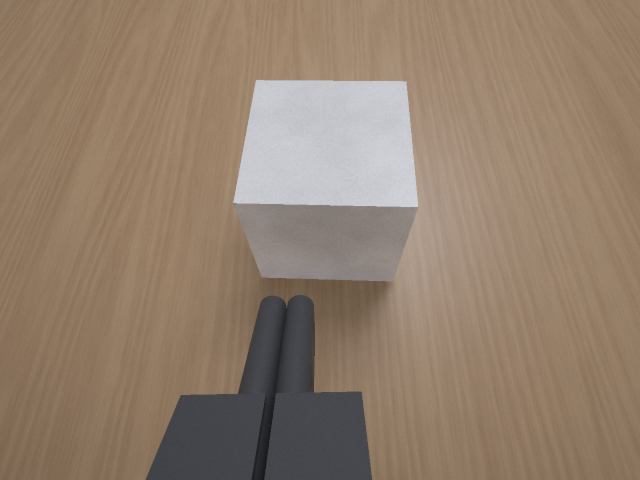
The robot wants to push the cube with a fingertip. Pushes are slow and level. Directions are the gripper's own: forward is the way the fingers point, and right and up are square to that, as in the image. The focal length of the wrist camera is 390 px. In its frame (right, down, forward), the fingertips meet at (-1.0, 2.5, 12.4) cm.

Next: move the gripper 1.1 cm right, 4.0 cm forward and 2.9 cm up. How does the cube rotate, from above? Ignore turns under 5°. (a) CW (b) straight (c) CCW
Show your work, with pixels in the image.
The push goes from (288, 317) to (320, 190).
In the image, it goes mostly up.
The center of mass is at (328, 186). Projected to the push's height, it's at (328, 169).
The push's line passes through the center of mass.
Pushing up, through the center of mass, slides it with almost no turn.
Answer: b

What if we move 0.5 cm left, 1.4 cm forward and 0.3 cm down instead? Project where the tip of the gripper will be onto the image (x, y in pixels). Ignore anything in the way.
(278, 301)

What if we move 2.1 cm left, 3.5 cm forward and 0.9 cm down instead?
(246, 284)
